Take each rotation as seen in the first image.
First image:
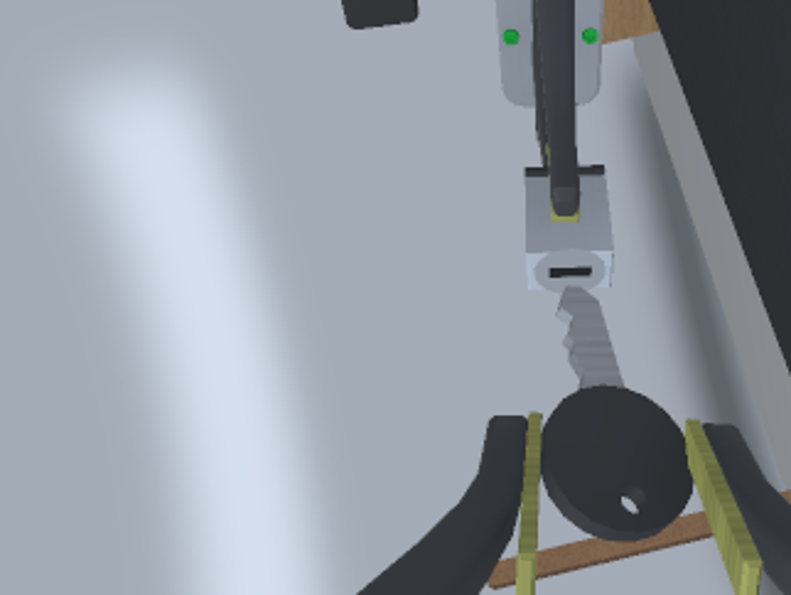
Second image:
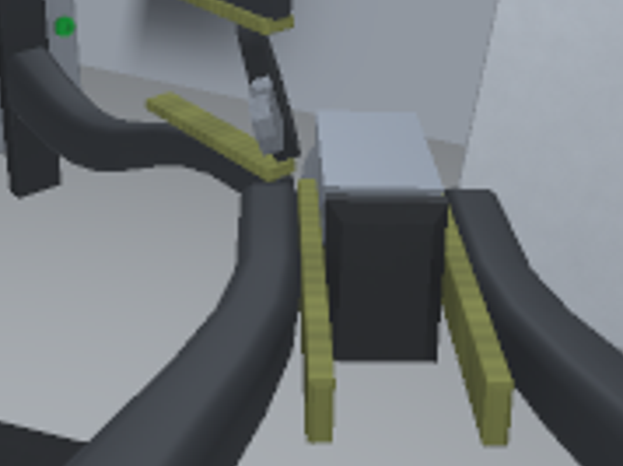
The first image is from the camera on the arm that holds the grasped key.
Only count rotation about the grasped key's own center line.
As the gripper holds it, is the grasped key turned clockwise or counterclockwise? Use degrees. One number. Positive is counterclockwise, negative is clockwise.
-15.7
